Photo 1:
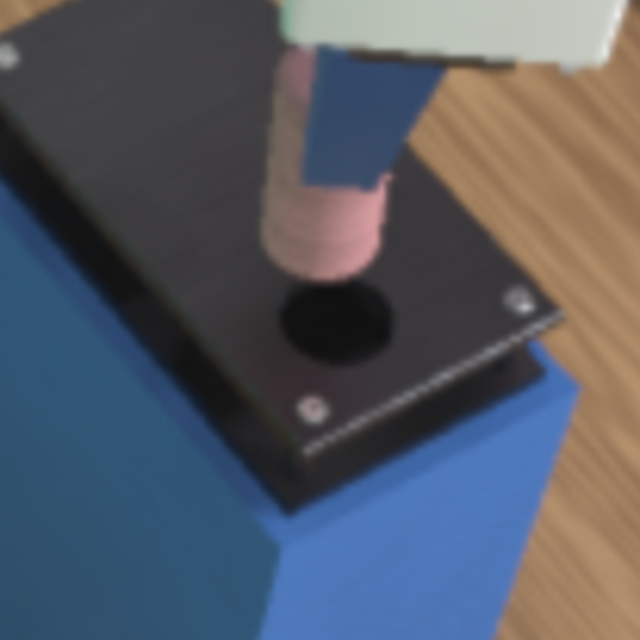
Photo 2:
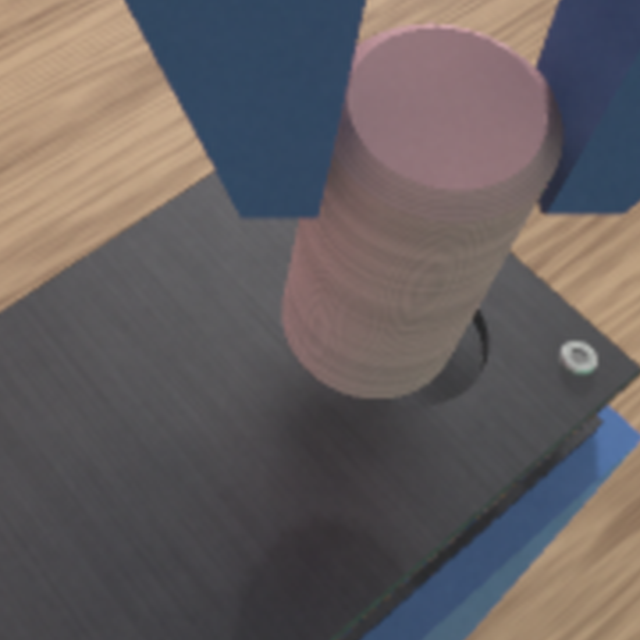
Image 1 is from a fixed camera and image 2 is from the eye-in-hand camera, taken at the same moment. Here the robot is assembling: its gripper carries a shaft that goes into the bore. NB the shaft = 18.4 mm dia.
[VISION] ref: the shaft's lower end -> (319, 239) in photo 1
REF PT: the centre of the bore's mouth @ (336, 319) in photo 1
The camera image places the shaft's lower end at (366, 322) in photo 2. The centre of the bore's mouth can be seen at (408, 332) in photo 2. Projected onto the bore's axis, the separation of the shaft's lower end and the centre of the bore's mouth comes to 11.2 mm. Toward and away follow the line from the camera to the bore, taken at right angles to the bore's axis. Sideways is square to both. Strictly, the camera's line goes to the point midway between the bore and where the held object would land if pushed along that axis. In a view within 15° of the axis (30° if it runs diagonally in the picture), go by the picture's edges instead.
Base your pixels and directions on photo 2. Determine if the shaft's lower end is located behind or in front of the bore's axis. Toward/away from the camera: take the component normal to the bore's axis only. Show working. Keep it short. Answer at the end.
Photo 2: leading end at (366, 322), bore at (408, 332)
Photo 1: leading end at (319, 239), bore at (336, 319)
Let g be the gap along the axis, d the offset away from photo 2's camera, and s the offset to the right in photo 2
s ≈ -4.6 mm
In photo 2 it looks -0.6 mm out along the axis: 0.49 g + 0.87 d + 0.03 s = -0.6
In photo 1 it looks 11.6 mm out along the axis: 0.61 g - 0.16 d - 0.77 s = 11.6
Solving: g = 11.4 mm, d = -6.9 mm
Final answer: in front
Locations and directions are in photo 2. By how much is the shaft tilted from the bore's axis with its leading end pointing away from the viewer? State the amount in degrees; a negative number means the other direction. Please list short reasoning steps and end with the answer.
If it were straight, the shaft would be seen about 29° from end-on
It's seen about 25° from end-on
Its upper end leans 29 - 25 = 4° toward the viewer, so its leading end points away from the viewer
Final answer: 4
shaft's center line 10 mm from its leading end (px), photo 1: (323, 200)
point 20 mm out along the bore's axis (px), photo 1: (356, 242)
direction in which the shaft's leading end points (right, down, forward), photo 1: [0.07, 0.57, 0.82]
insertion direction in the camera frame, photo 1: [0.00, 0.57, 0.82]
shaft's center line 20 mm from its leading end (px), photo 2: (398, 236)
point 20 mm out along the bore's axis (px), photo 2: (440, 243)
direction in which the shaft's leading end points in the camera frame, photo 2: [0.02, 0.51, 0.86]
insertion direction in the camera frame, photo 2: [0.02, 0.57, 0.82]
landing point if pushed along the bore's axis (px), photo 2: (353, 367)
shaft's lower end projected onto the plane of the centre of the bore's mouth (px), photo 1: (308, 282)
